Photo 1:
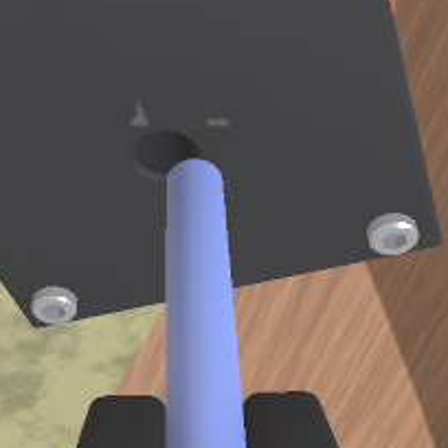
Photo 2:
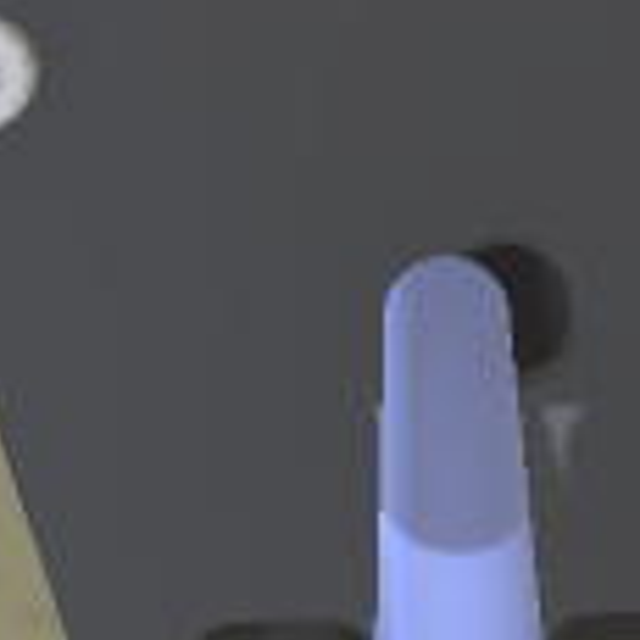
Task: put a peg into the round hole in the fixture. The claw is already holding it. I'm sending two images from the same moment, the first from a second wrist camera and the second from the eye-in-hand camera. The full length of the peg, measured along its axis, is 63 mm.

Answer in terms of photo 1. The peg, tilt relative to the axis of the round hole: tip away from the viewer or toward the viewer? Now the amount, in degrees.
10 degrees away
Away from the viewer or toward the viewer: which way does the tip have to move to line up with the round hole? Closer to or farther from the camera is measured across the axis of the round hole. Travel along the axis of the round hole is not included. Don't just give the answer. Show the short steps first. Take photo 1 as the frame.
Photo 1: tip at [194, 182], round hole at [165, 156]
Photo 2: tip at [446, 313], round hole at [508, 313]
Let g be the gap along the axis, d the offset away from photo 1's camera, and s the offset to the right in photo 1
s ≈ 3.2 mm
In photo 1 it looks 2.7 mm out along the axis: 0.7 g + 0.71 d - 0.02 s = 2.7
In photo 2 it looks -0.4 mm out along the axis: 0.28 g - 0.95 d - 0.13 s = -0.4
Solving: g = 3.1 mm, d = 0.9 mm
Answer: toward
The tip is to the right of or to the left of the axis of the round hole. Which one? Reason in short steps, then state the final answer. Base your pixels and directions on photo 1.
Tip at [194, 182], round hole at [165, 156]
Gap along the axis ≈ 3.1 mm
Pushed straight in, it lands at [193, 162]
Its miss has a component of 28.5 px to the right
Scale that way ≈ 9.0 px/mm
Offset = 28.5 / 9.0 = 3.2 mm
Answer: right
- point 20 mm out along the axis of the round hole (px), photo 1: [165, 308]
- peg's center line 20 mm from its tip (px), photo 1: [200, 316]
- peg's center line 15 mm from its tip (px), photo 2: [452, 474]
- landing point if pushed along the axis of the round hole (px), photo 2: [445, 296]
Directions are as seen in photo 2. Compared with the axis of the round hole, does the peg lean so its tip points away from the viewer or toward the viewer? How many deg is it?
10 degrees toward
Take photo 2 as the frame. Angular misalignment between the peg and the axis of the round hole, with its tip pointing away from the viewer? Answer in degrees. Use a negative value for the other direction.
-10
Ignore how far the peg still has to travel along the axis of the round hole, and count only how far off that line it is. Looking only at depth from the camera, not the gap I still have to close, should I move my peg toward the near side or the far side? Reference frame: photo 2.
Toward the far side.
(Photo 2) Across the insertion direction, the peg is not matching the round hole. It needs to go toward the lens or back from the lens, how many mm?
Back from the lens, 1.1 mm.
